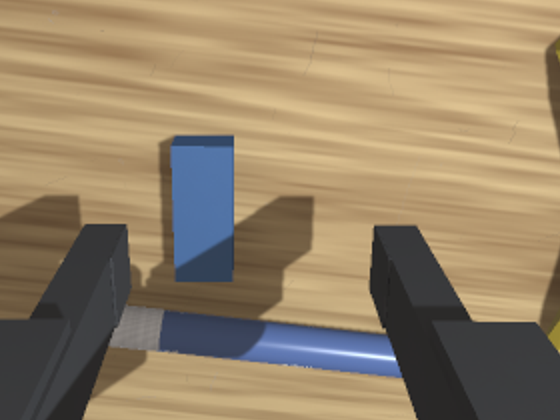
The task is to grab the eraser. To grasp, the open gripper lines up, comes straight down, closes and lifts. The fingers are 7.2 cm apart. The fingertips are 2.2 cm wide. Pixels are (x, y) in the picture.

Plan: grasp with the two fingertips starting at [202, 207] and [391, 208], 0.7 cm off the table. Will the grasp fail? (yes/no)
yes
